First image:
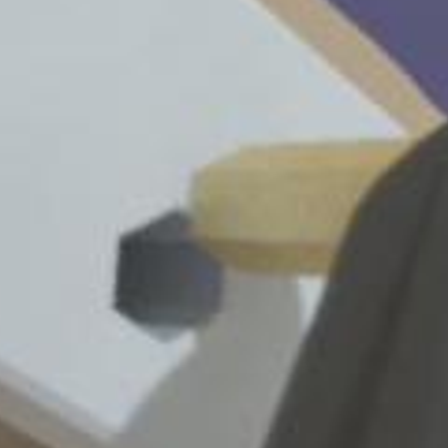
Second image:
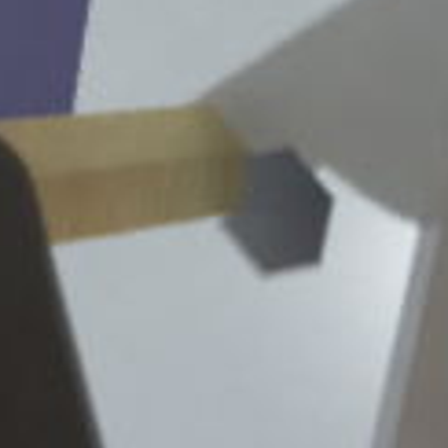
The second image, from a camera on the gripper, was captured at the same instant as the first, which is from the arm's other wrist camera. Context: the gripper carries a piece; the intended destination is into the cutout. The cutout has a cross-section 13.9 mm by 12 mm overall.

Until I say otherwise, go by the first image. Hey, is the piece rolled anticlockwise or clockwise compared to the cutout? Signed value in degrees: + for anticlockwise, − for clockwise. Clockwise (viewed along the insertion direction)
-0.2
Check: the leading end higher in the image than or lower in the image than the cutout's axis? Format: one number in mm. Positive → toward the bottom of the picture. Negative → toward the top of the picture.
-7.2
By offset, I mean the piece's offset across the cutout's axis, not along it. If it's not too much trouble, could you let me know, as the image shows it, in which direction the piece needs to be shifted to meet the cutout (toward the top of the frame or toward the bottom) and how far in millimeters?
Toward the bottom of the frame, 7.2 mm
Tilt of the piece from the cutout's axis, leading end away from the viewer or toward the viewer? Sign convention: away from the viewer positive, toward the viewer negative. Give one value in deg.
-1.3
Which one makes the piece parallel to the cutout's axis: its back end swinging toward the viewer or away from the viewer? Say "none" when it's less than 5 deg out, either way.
none
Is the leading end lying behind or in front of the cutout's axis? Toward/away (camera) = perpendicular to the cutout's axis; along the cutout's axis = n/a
Behind
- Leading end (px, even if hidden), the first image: (239, 207)
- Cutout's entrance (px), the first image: (174, 276)
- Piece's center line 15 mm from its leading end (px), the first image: (322, 208)
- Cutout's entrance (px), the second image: (273, 211)
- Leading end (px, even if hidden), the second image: (200, 163)
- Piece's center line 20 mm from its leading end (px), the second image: (72, 180)
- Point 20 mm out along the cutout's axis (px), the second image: (146, 239)
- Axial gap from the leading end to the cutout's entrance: 0.3 mm
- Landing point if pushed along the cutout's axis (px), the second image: (202, 163)
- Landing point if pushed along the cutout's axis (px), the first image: (238, 207)
